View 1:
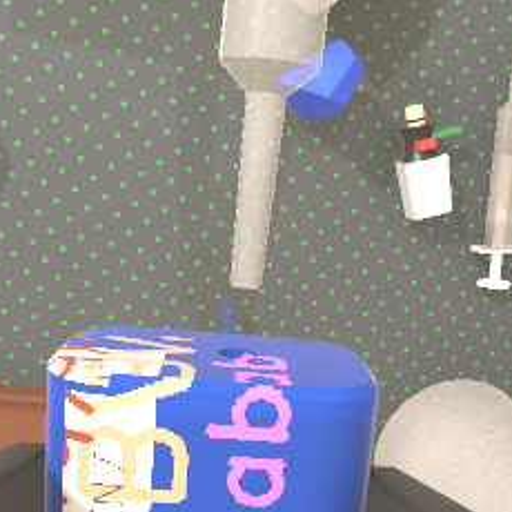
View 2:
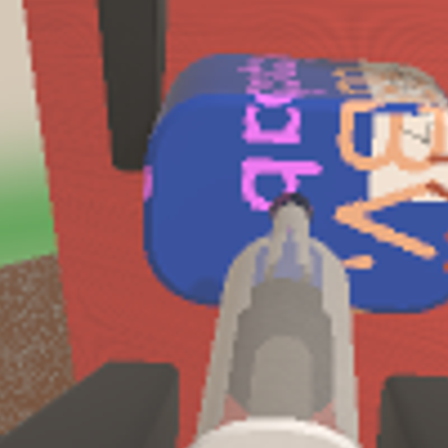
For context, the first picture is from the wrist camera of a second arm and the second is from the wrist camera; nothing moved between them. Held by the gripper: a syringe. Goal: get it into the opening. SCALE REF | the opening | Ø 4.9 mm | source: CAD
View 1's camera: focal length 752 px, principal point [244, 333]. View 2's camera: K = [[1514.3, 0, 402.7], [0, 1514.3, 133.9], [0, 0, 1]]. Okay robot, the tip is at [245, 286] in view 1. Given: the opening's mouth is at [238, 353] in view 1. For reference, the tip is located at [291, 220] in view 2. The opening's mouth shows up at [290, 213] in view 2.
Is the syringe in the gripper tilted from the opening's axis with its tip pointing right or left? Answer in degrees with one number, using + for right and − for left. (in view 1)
-2
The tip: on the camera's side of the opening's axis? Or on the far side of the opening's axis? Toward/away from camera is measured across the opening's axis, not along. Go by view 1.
Camera's side
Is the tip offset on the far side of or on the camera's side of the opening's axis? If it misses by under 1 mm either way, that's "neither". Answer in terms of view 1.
Camera's side
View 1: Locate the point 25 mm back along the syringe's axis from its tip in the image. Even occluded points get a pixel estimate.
[270, 60]
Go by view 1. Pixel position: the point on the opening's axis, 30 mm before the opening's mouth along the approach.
[258, 93]
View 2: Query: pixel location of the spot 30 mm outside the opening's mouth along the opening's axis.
[295, 294]
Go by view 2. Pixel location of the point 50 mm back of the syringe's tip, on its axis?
[280, 403]
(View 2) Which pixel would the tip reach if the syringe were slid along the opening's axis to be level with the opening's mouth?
[290, 201]
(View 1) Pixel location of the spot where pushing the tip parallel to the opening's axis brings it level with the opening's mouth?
[239, 356]
